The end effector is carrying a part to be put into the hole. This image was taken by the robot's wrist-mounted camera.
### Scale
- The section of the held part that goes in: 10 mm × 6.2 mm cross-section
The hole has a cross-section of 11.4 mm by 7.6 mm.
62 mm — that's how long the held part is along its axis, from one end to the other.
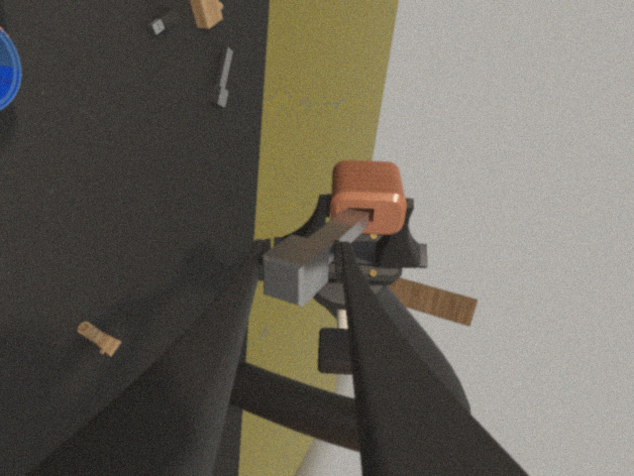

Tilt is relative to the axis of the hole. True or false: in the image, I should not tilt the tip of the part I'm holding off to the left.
False

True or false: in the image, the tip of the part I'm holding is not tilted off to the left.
True

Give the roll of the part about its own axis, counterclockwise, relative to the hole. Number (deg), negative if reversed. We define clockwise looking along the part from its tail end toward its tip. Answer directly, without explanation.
2.9

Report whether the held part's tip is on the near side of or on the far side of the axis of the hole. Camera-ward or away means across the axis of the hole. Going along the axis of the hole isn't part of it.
Near side

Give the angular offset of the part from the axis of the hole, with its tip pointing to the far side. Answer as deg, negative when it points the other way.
18.3

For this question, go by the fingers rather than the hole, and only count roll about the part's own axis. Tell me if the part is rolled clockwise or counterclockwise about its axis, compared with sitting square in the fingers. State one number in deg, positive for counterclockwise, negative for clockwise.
-0.3
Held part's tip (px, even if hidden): [357, 217]
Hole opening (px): [360, 215]
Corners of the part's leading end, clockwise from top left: [348, 209], [368, 213], [367, 225], [347, 221]
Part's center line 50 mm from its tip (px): [300, 266]
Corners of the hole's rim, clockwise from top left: [347, 207], [374, 208], [372, 222], [346, 221]
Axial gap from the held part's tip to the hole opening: 2.6 mm
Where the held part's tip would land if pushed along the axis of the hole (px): [357, 213]
